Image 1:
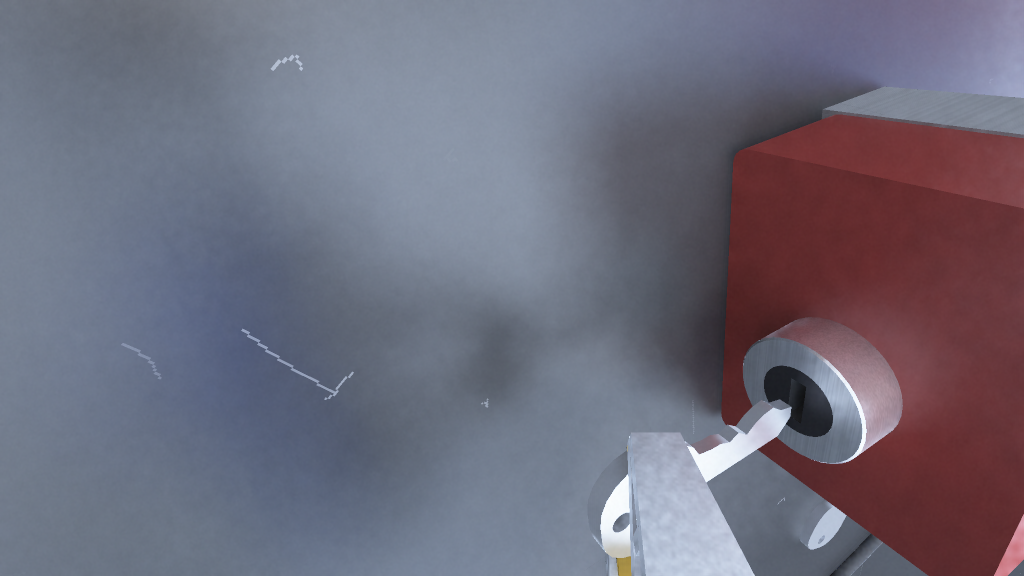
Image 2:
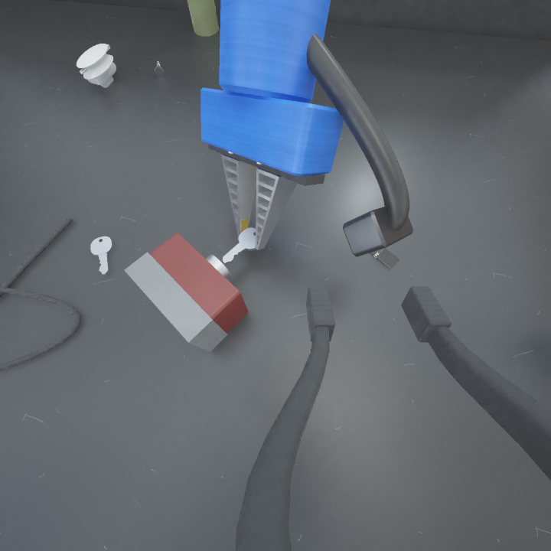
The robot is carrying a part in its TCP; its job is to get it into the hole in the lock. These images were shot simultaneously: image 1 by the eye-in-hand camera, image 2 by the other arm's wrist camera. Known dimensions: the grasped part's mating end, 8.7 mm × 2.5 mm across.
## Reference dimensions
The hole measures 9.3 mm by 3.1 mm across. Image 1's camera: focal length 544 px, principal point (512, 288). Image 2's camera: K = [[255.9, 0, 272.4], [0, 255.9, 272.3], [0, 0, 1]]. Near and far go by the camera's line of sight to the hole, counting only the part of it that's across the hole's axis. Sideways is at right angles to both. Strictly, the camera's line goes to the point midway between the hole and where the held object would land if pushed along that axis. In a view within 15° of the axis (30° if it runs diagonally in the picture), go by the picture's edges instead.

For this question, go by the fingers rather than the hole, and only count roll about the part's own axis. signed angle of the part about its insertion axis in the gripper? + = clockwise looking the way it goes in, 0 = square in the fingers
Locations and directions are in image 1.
-18.3°
